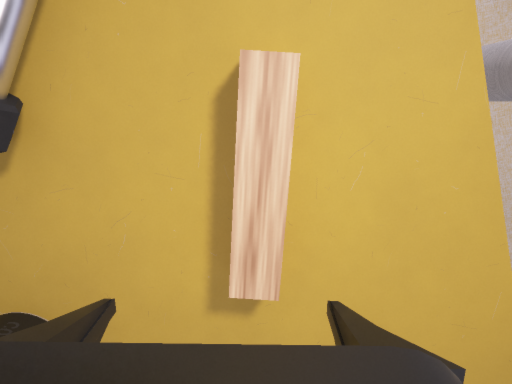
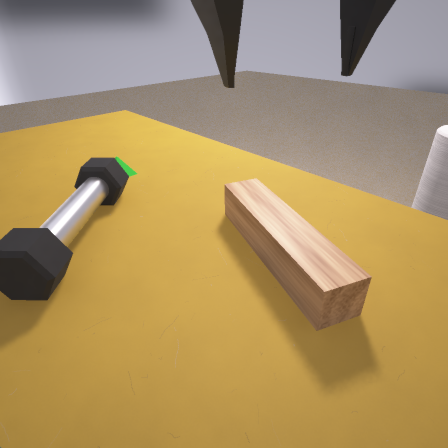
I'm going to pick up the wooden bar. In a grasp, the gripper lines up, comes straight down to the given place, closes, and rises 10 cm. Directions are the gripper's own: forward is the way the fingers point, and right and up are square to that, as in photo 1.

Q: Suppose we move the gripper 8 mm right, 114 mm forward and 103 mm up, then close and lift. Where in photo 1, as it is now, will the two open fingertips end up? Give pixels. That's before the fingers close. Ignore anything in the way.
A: (193, 31) and (315, 30)

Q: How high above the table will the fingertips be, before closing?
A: 15 mm

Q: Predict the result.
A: The fingers miss it, and close on air.
